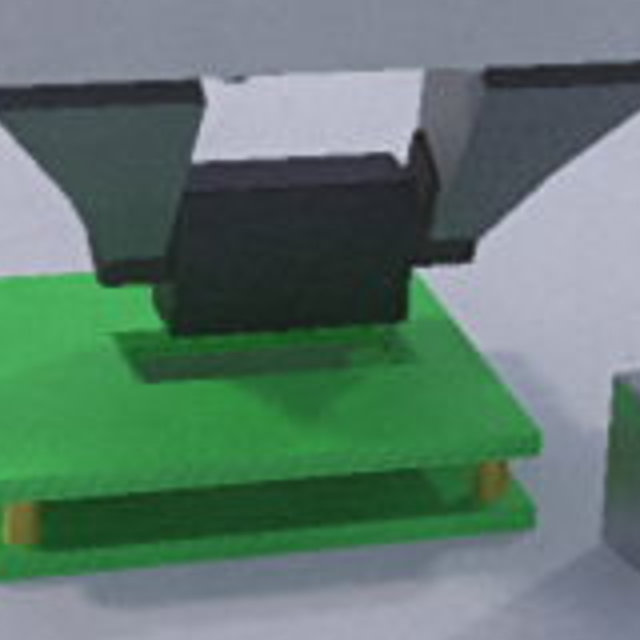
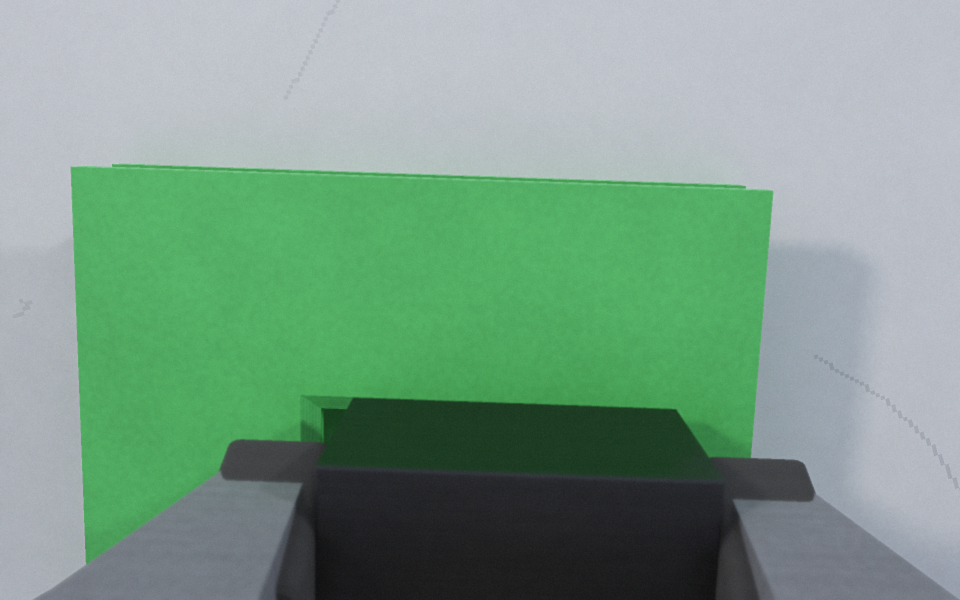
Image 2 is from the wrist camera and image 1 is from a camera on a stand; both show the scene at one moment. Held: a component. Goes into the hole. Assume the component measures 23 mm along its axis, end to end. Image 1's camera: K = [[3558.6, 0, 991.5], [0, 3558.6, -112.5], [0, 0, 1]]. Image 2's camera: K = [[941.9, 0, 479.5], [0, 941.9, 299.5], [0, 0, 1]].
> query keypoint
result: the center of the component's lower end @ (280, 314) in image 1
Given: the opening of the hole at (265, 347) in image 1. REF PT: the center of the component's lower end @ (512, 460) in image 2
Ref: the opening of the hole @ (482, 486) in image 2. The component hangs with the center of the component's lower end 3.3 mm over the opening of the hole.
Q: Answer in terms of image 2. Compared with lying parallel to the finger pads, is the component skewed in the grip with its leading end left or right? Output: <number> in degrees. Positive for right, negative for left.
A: 0
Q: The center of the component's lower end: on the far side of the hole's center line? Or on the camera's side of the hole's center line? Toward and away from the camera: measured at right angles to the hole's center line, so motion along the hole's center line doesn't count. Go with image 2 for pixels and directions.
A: Camera's side
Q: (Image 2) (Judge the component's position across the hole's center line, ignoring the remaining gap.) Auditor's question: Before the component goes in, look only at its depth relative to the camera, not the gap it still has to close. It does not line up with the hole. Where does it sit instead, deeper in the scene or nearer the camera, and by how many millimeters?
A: Nearer the camera, 4 mm
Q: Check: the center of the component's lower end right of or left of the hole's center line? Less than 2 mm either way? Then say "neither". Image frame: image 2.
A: Right
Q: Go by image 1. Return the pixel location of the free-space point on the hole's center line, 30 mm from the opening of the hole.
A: (275, 158)
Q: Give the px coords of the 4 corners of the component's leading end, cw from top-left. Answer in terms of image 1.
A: (152, 306), (384, 290), (408, 323), (171, 339)
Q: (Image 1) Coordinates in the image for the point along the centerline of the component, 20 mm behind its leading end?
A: (287, 189)
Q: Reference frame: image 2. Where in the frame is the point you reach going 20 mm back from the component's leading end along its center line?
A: (515, 534)
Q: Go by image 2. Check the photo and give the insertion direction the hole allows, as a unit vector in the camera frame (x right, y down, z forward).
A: [0.02, -0.17, 0.99]
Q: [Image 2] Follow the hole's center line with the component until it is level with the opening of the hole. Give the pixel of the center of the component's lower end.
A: (511, 451)
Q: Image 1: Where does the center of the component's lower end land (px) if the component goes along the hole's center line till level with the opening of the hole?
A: (279, 335)
